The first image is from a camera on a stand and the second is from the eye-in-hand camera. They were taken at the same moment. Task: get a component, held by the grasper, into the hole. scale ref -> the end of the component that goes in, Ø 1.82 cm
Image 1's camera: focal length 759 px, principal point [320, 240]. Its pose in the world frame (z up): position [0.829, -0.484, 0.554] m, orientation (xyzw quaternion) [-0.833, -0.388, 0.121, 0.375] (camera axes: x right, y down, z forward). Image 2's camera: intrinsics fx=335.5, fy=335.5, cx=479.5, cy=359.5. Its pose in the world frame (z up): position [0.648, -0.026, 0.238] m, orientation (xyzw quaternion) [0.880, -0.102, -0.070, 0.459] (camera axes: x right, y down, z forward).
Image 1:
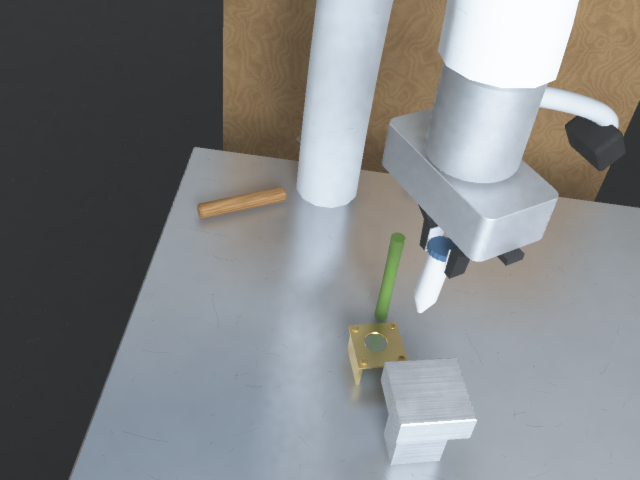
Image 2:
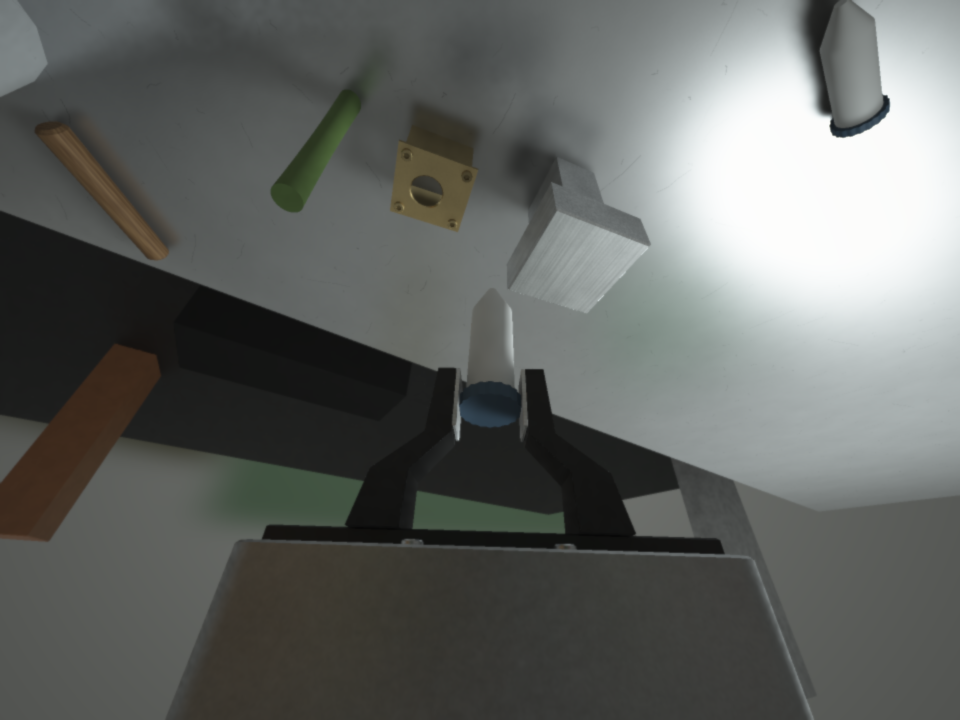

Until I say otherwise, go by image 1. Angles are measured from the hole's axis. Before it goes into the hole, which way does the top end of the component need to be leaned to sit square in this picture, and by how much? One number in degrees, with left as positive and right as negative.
3.8°

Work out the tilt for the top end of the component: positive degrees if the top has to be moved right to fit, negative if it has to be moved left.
-3.8°

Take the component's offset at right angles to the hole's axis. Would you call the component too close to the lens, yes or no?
Yes

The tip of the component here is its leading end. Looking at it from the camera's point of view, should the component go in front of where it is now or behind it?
behind

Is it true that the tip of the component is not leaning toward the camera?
No
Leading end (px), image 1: [419, 310]
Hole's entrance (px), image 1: [375, 341]
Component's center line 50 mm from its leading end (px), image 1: [437, 264]
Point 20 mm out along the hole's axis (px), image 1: [379, 327]
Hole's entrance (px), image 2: [426, 192]
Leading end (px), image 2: [492, 291]
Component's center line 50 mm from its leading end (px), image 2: [490, 372]
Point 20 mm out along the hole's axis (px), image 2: [422, 210]
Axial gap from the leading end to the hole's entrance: 87.6 mm
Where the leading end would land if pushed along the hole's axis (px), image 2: [493, 194]
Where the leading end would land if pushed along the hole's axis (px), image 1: [401, 378]
